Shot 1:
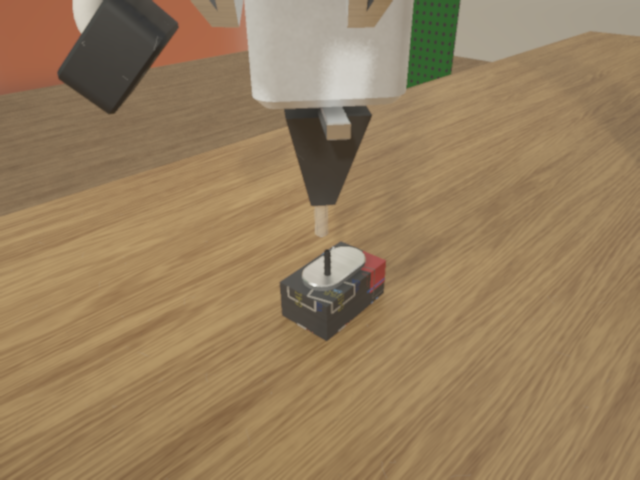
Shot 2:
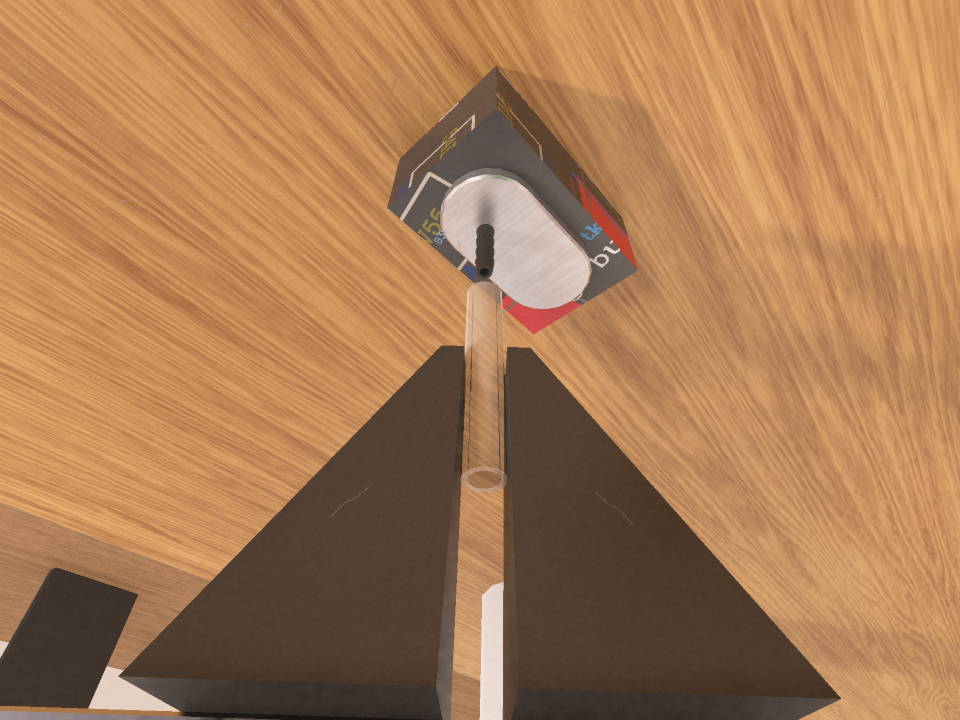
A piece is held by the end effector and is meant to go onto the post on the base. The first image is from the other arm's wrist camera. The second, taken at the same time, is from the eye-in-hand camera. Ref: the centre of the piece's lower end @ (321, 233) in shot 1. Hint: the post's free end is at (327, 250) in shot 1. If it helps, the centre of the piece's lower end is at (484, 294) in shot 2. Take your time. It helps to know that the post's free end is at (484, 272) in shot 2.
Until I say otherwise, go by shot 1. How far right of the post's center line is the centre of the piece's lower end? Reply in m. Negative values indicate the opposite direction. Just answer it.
-0.0028
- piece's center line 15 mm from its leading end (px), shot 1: (321, 207)
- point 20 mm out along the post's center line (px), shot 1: (327, 217)
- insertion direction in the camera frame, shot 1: [0.01, 0.84, 0.54]
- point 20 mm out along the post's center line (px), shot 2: (483, 338)
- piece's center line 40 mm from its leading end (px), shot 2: (484, 473)
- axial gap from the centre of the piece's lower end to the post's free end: 0.0106 m
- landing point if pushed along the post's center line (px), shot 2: (485, 261)
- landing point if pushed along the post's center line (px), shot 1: (322, 251)
